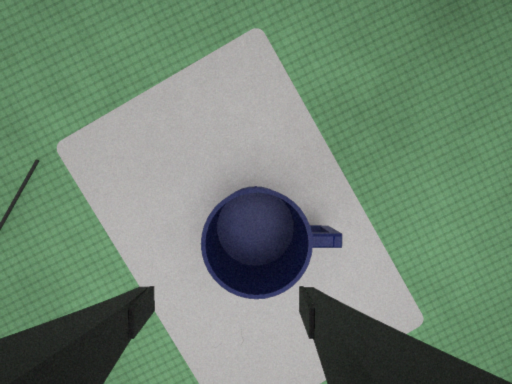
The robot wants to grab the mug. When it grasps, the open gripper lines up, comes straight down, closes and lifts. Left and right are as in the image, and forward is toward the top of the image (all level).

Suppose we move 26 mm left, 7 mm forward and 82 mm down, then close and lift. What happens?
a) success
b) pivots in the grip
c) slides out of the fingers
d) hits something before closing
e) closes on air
e
